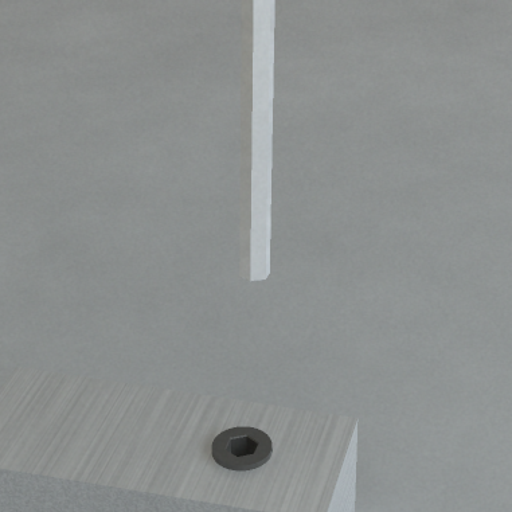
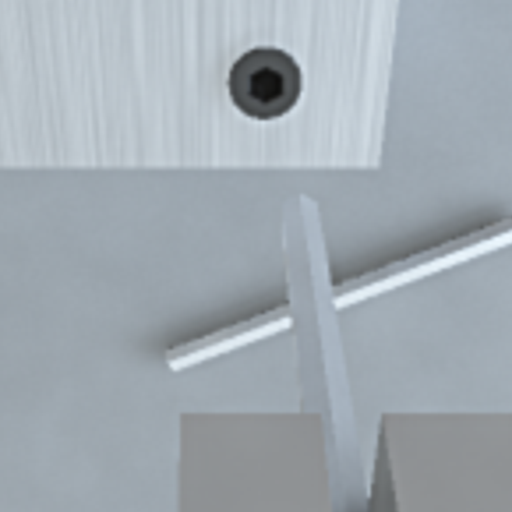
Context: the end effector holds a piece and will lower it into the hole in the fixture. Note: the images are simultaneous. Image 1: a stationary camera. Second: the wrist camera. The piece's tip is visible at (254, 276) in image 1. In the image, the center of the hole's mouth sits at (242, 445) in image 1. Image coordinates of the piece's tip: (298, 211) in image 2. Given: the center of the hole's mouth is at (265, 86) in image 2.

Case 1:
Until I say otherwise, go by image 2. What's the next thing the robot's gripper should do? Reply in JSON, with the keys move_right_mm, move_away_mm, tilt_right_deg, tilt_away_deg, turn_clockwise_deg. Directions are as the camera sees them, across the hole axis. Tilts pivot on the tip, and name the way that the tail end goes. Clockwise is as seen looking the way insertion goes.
{"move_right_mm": -2.7, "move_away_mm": 0.7, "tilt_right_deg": -1, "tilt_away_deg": 8, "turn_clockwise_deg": 0}
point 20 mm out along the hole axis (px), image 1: (238, 346)
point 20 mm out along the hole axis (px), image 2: (271, 161)
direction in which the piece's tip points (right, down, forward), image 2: [0.01, -0.58, 0.81]
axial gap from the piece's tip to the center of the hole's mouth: 32.6 mm
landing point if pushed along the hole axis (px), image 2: (284, 79)
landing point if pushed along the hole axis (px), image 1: (258, 444)
